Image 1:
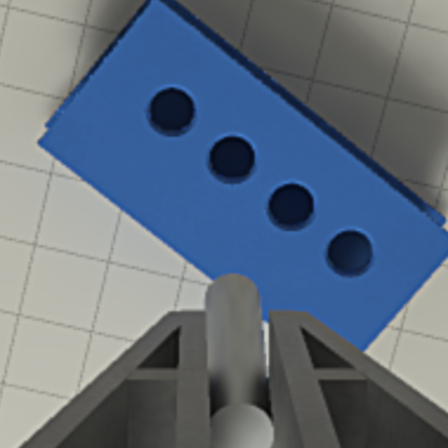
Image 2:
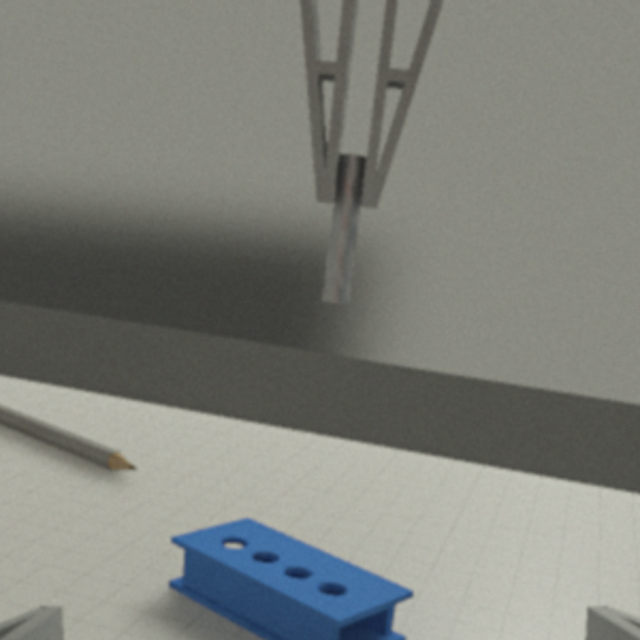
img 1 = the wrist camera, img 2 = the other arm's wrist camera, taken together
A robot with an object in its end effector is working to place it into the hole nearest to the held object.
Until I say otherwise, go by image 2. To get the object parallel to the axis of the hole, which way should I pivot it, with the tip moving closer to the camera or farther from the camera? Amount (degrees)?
farther, 4°
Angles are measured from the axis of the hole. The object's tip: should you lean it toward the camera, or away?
away
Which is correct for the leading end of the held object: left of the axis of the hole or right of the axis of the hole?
right
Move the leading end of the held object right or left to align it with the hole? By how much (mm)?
left, 1.7 mm
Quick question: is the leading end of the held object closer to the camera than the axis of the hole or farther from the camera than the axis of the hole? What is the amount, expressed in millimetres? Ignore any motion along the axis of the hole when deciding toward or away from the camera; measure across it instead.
closer, 0.1 mm
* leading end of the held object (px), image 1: (232, 299)
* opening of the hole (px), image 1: (232, 158)
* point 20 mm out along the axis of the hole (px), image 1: (235, 190)
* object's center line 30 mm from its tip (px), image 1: (239, 419)
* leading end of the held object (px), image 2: (335, 302)
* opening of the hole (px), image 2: (297, 572)
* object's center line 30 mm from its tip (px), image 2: (351, 169)
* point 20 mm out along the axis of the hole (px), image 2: (305, 501)
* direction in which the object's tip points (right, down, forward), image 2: [-0.11, 0.96, 0.27]
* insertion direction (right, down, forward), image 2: [-0.11, 0.94, 0.33]
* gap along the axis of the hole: 70.6 mm
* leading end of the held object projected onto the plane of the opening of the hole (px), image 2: (303, 573)
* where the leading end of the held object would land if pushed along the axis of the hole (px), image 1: (221, 158)
